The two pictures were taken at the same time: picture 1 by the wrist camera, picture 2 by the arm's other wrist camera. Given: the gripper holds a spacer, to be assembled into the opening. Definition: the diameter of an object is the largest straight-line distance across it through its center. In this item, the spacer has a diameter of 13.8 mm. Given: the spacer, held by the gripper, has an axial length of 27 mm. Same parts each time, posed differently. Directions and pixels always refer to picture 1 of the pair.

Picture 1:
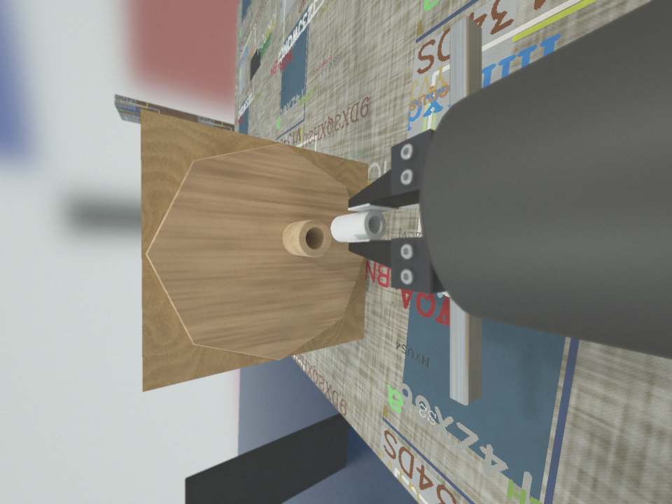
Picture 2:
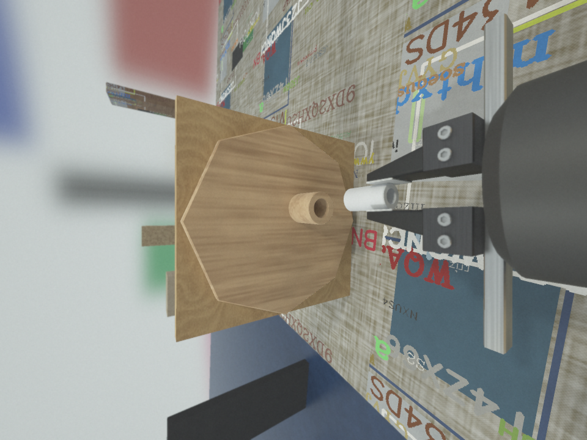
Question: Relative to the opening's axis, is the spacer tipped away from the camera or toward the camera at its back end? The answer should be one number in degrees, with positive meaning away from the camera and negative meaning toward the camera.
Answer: 0
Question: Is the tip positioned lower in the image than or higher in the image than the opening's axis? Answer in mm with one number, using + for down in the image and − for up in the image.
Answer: -5
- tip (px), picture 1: (341, 229)
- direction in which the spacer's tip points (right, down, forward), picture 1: [-0.55, 0.00, 0.83]
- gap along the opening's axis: 27 mm

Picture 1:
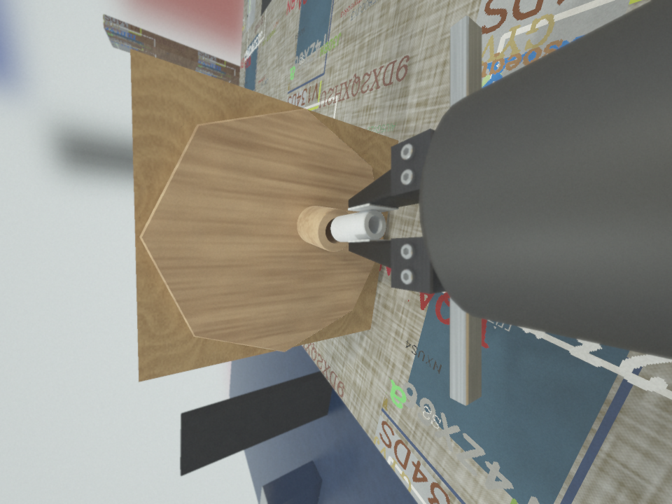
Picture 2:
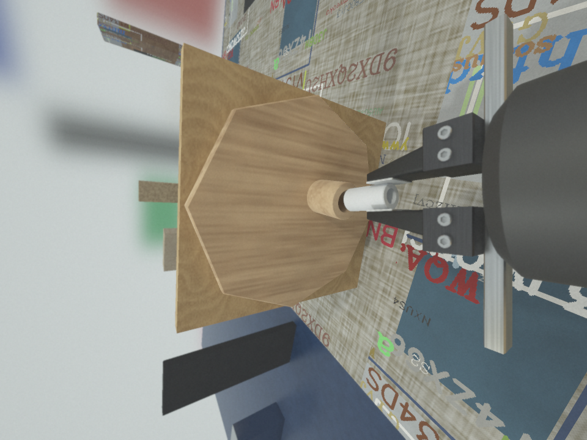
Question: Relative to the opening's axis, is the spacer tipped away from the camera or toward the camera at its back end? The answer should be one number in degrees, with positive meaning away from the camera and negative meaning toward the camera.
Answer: -2
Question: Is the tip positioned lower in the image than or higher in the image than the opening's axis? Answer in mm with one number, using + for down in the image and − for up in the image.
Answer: -2
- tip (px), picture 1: (341, 229)
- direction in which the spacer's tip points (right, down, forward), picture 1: [-0.55, 0.00, 0.83]
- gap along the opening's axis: 3 mm

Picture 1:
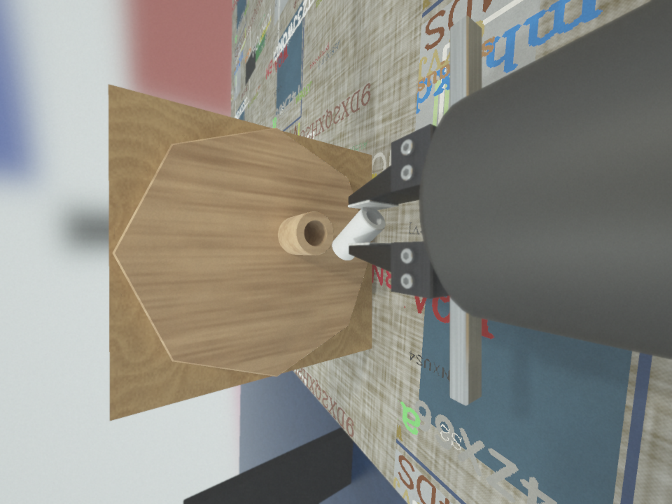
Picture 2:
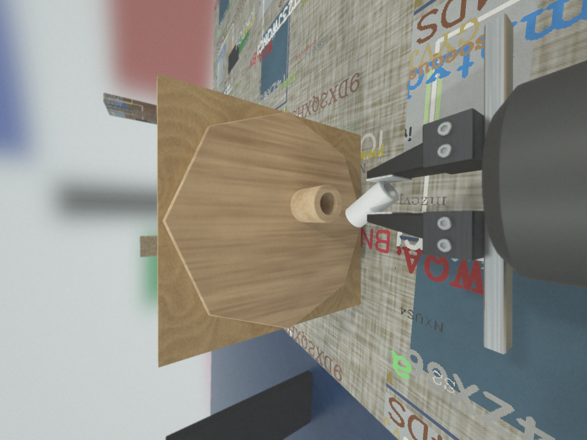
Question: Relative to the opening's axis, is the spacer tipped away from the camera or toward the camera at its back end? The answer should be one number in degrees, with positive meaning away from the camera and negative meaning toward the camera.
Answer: 5
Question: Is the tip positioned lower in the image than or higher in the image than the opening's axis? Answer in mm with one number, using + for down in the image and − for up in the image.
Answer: 9
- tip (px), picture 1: (343, 249)
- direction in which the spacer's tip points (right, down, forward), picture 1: [-0.50, 0.53, 0.69]
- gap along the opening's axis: 11 mm

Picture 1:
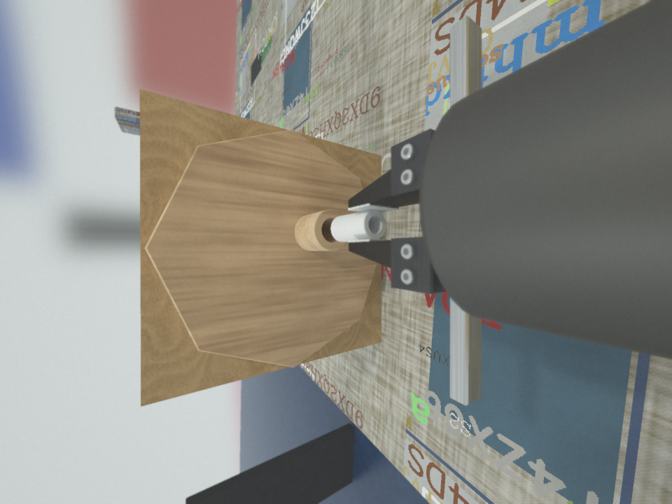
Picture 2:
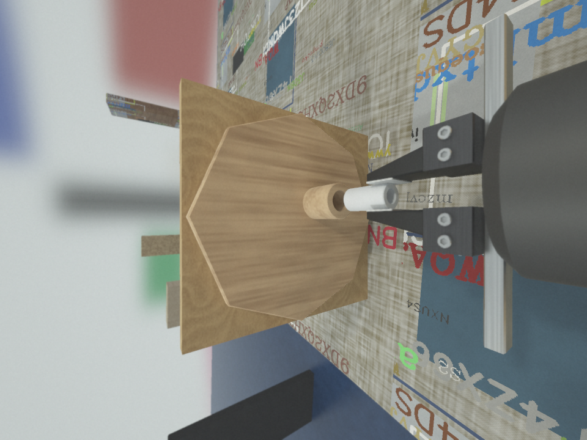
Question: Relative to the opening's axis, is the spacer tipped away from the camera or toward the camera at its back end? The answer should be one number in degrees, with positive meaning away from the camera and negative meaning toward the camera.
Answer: 0
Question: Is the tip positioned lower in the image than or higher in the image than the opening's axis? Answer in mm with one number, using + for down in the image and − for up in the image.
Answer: 0
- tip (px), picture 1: (341, 229)
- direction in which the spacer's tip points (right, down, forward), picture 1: [-0.55, 0.00, 0.83]
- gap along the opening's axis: 9 mm

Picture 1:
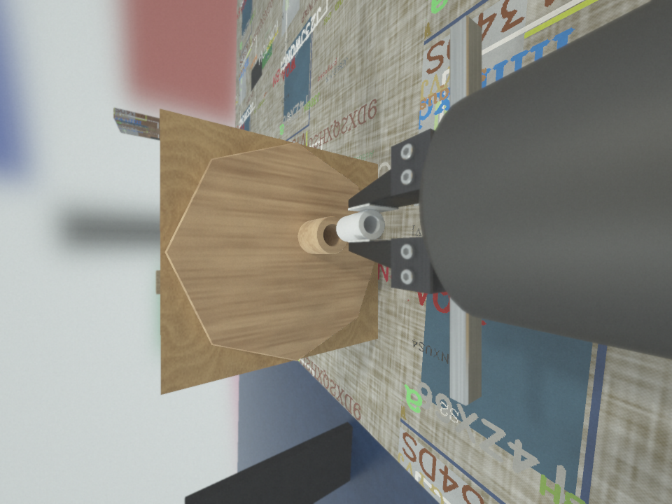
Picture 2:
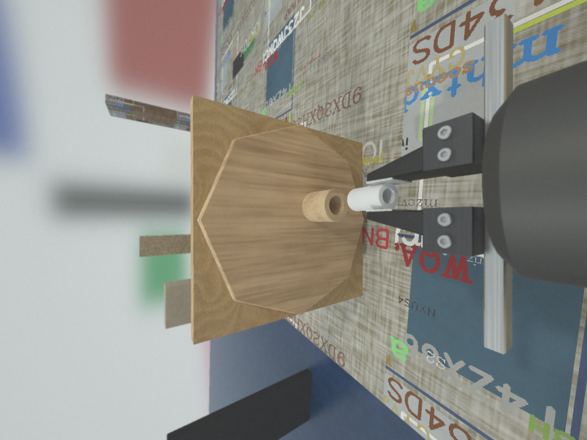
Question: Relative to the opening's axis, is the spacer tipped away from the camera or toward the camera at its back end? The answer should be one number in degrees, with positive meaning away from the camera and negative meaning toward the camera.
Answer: -13
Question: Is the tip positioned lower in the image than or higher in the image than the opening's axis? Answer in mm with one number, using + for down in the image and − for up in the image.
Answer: -3
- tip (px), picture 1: (348, 229)
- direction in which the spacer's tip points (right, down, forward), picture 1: [-0.36, -0.01, 0.93]
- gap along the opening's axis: 22 mm

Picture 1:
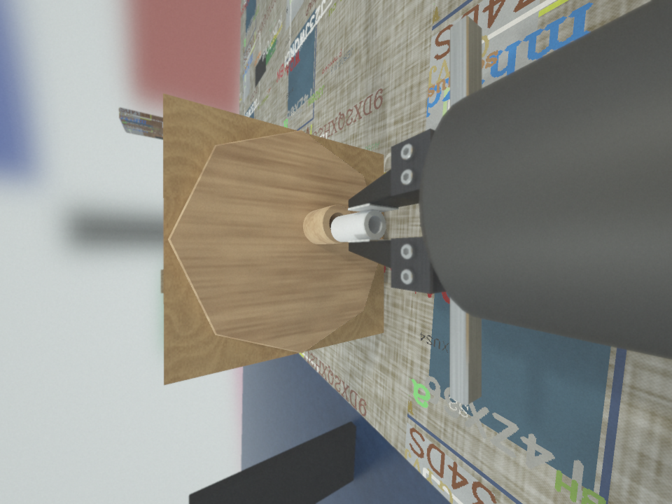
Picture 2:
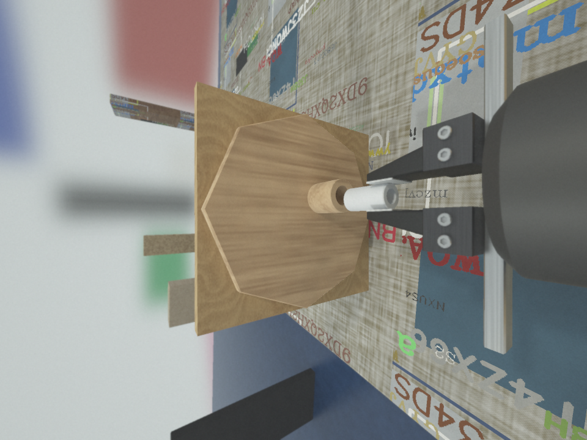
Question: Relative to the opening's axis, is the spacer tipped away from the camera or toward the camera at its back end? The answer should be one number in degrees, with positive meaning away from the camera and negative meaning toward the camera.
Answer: 0
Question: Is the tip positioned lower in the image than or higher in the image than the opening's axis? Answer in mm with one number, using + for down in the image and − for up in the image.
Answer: 3
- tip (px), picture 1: (341, 229)
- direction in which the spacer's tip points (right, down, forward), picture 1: [-0.55, 0.00, 0.84]
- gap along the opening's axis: 16 mm
